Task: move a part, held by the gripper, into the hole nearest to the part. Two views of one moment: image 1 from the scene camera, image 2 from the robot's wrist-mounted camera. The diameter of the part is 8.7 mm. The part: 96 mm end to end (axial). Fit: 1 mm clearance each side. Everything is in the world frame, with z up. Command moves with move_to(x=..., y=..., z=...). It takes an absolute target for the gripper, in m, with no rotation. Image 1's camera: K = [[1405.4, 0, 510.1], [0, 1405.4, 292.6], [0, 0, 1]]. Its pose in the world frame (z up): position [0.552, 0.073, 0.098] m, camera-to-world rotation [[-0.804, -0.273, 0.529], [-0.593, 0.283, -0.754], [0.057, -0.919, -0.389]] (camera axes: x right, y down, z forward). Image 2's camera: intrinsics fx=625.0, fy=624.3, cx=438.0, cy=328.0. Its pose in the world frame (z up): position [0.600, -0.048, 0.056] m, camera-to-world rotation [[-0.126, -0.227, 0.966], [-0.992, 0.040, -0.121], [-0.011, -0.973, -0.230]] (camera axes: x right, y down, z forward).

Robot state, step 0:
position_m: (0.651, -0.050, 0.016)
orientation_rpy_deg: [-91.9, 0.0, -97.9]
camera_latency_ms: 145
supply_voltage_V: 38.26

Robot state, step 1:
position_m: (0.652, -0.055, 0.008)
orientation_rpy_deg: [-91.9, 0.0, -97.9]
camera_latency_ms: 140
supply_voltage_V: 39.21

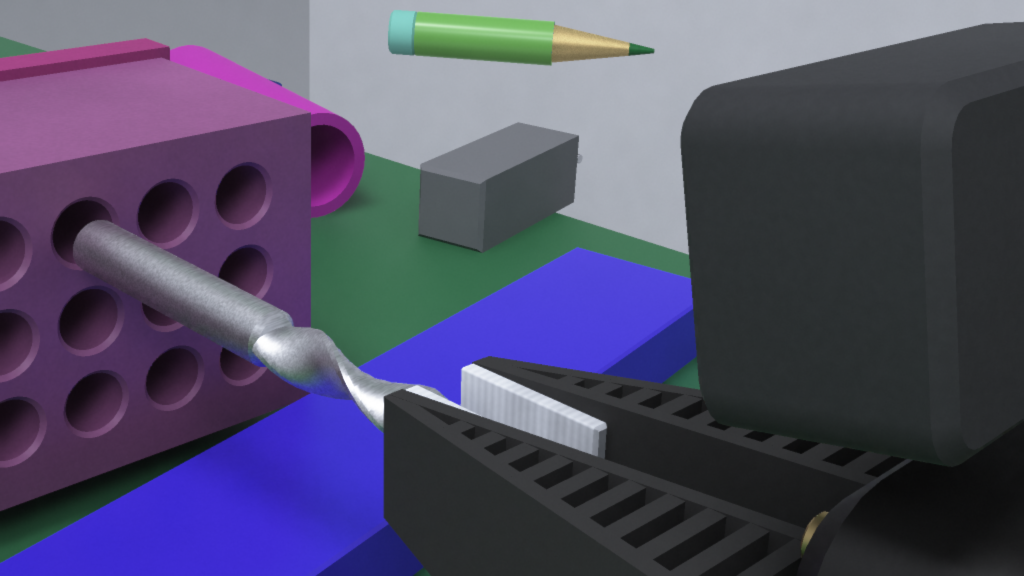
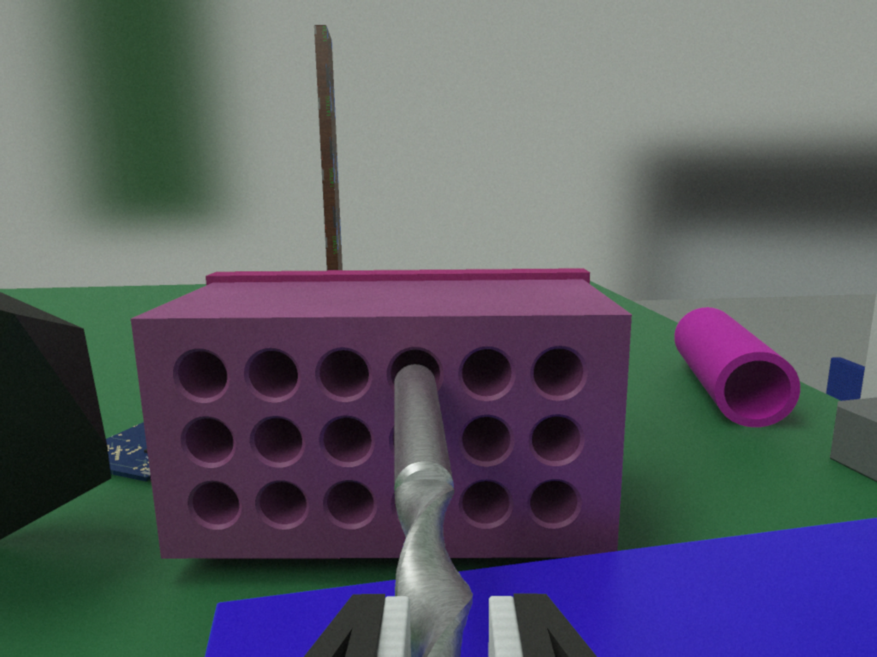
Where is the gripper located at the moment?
(0.652, -0.055, 0.008)
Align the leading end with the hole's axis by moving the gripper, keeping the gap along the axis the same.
move_to(x=0.652, y=-0.055, z=0.009)
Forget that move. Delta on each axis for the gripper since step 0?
(0.001, -0.005, -0.008)
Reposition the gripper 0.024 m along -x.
move_to(x=0.628, y=-0.055, z=0.008)
